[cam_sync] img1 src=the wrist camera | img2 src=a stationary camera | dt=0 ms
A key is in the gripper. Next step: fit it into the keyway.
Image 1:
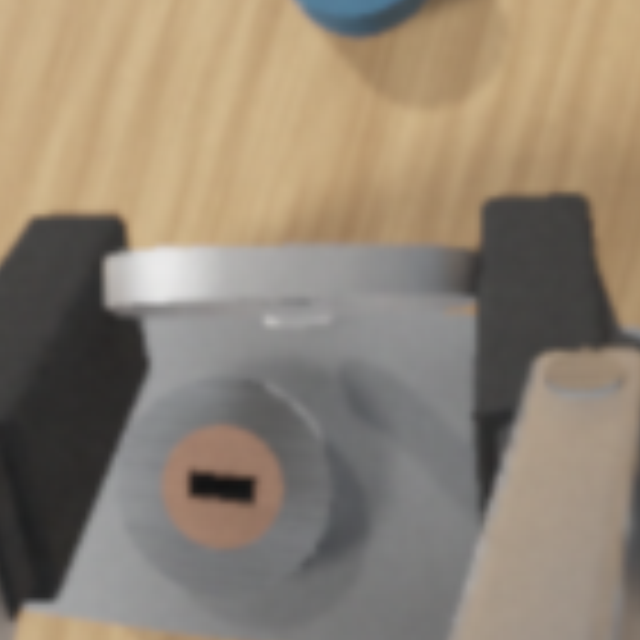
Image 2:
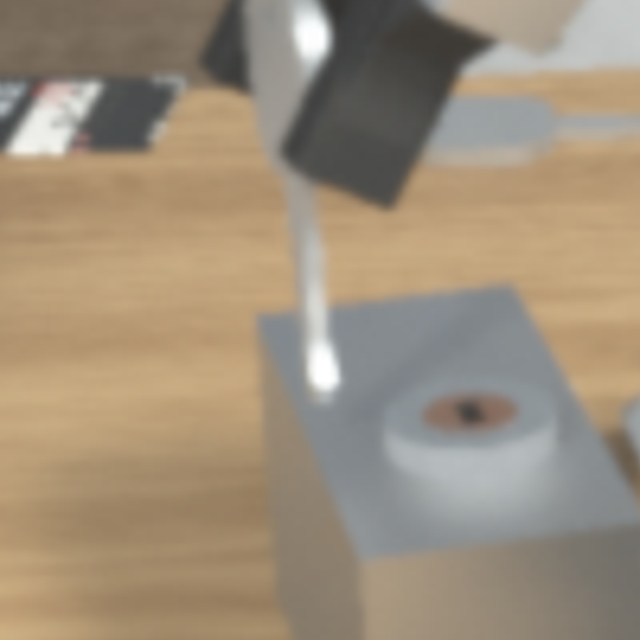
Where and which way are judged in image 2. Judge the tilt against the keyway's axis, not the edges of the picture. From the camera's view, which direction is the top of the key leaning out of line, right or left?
Left
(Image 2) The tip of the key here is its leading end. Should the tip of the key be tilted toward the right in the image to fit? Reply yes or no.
no
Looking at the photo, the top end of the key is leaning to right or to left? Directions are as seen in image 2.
left
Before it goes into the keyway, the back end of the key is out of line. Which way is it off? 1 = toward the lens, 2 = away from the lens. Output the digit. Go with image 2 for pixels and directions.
2
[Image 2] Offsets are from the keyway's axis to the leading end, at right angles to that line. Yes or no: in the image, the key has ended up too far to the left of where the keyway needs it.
Yes
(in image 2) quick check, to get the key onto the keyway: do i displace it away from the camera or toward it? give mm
toward the camera, 3.1 mm
